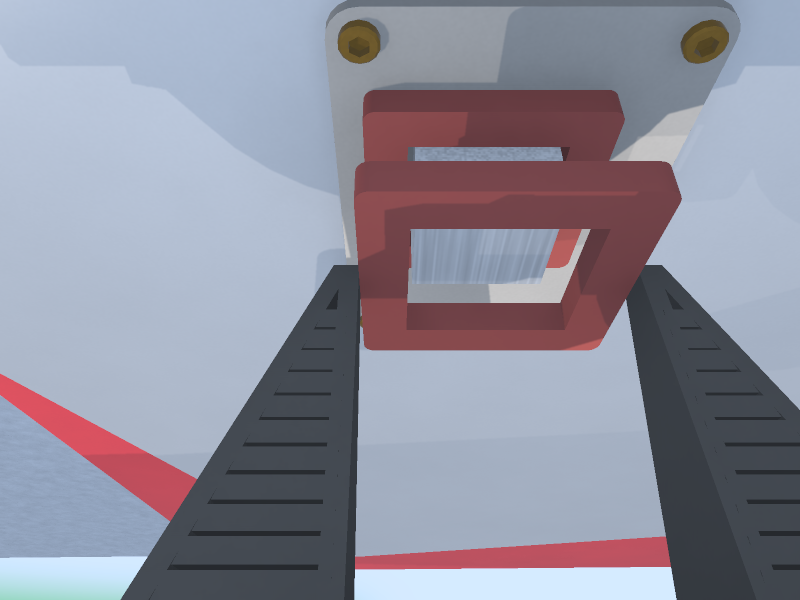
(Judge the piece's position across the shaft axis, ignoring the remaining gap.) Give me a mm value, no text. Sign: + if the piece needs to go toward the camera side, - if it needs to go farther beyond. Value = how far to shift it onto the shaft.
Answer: -8.7
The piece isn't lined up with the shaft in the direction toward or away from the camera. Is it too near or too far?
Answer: Too near
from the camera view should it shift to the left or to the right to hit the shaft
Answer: to the left
